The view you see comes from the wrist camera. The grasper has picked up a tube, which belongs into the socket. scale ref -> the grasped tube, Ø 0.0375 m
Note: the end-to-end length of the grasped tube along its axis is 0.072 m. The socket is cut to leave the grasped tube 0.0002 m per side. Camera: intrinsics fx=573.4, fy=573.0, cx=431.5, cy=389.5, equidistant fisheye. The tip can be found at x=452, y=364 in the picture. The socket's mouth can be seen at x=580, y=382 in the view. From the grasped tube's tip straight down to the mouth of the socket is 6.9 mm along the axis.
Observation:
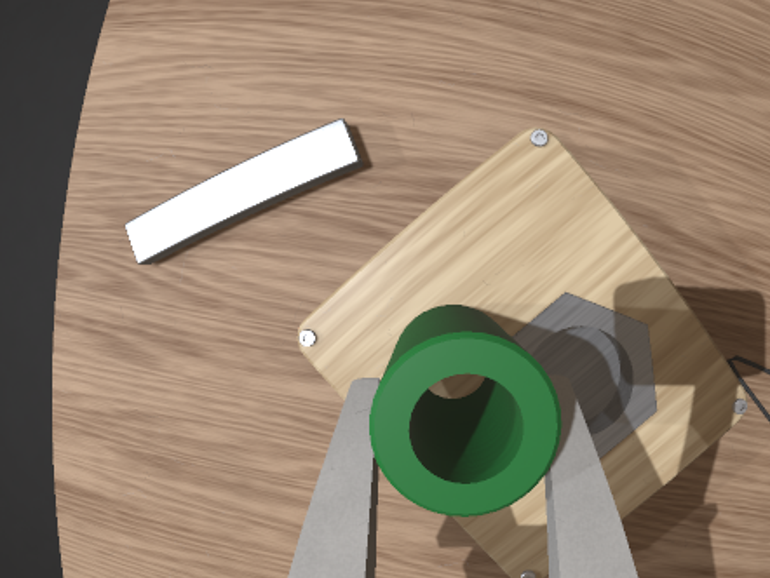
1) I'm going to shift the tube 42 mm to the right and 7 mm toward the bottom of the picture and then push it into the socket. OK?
Yes. It's already straight, so go ahead.
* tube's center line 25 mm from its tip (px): x=456, y=380
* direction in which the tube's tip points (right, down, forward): [0.00, -0.22, 0.98]
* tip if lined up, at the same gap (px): x=584, y=387
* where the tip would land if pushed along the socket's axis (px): x=452, y=360
